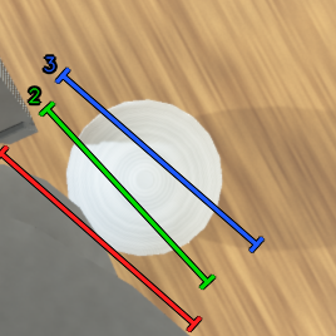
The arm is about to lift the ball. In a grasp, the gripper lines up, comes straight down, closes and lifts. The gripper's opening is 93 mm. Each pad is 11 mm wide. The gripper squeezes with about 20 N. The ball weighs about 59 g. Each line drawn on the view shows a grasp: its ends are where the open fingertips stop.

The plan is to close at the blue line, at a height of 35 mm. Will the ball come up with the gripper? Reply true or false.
true
